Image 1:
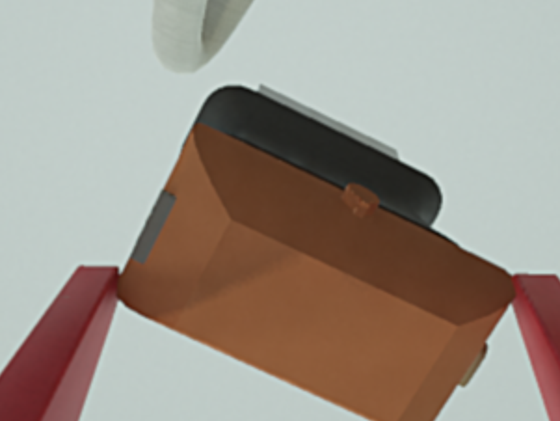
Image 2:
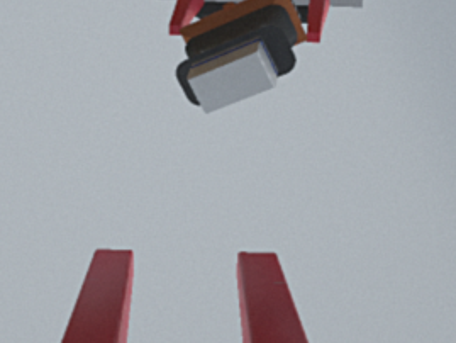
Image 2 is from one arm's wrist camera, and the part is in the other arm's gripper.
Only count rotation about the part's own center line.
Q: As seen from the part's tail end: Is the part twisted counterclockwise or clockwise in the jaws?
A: clockwise

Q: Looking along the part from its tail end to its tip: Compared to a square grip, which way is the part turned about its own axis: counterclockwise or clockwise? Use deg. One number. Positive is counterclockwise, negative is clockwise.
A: -27

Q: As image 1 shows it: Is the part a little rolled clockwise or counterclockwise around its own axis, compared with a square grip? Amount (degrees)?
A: clockwise, 27 degrees

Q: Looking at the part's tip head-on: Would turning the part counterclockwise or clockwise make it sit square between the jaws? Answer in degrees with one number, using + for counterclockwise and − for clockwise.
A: -27
